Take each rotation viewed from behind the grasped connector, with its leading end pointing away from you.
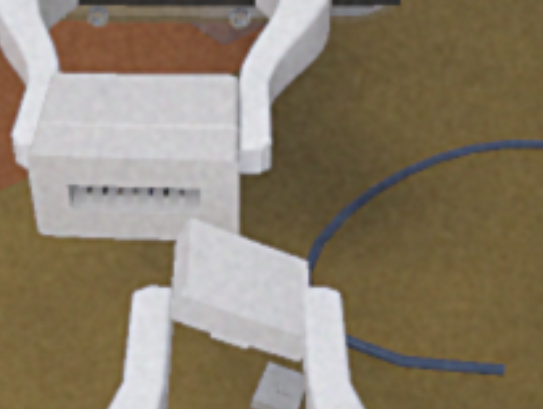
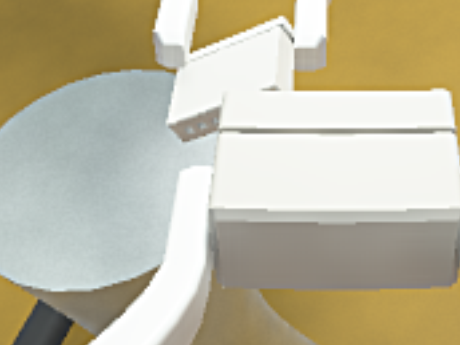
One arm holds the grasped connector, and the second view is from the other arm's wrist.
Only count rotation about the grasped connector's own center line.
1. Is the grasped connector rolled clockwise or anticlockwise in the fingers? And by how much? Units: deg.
28.6 deg clockwise
